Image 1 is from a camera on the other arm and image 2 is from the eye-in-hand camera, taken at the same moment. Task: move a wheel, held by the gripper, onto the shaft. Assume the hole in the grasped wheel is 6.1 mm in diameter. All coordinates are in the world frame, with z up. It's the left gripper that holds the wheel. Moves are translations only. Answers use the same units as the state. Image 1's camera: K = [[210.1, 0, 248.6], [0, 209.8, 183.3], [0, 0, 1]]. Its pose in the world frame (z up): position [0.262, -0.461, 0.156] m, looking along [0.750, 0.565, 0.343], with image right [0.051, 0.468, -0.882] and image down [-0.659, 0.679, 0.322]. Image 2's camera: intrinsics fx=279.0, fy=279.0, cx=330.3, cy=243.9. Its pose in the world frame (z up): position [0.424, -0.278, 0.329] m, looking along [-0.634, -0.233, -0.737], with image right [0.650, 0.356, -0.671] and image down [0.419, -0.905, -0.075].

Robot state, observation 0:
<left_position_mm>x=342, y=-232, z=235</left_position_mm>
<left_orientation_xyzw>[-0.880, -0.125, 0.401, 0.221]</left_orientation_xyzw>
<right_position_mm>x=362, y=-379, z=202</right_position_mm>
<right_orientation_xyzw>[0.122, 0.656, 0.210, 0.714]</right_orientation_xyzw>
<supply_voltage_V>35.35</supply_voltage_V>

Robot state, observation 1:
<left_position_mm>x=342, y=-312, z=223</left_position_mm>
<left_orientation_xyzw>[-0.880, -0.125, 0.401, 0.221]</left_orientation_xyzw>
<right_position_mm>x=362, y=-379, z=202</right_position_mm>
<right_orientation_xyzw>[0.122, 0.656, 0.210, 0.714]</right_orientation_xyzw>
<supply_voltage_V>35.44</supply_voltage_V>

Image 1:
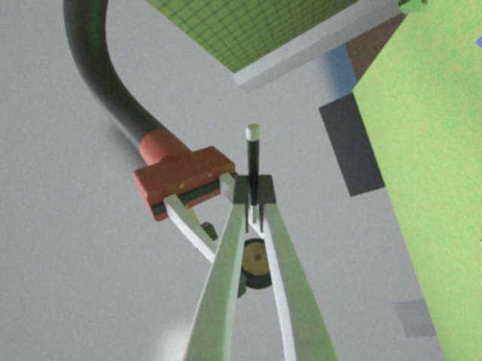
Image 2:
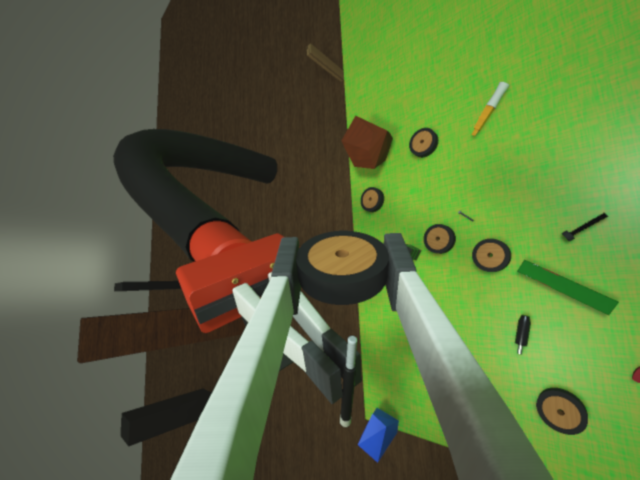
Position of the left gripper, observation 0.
x=342, y=-232, z=235

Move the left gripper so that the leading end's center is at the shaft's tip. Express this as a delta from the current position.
x=13, y=-28, z=-11
